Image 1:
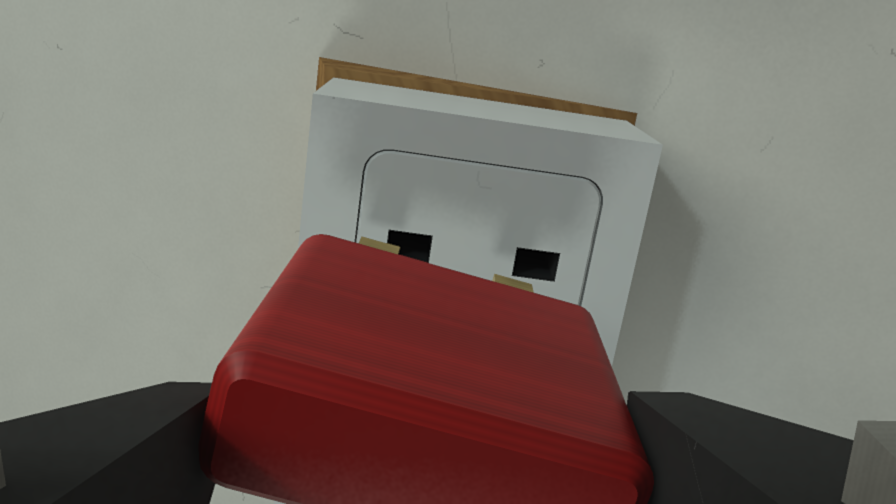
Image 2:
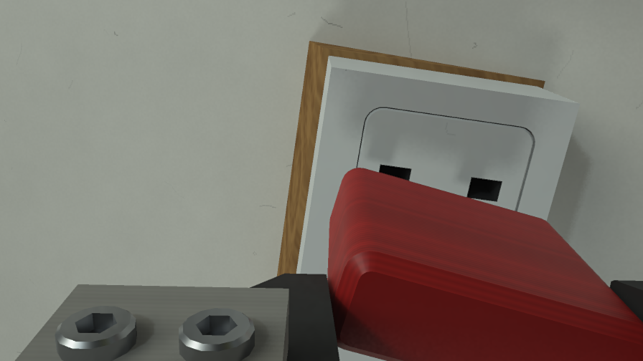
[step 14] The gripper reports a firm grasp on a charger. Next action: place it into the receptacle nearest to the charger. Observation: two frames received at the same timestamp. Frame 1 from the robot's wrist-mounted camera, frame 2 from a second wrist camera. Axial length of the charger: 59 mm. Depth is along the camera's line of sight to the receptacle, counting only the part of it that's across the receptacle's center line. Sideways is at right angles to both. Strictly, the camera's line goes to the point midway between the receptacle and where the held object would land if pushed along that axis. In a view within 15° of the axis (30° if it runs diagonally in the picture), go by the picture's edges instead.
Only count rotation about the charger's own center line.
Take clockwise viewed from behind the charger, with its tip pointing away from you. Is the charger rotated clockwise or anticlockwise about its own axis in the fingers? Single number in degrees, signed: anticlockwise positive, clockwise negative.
-14.4

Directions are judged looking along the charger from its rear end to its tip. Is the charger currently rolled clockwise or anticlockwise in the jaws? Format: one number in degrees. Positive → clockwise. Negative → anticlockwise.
14.4
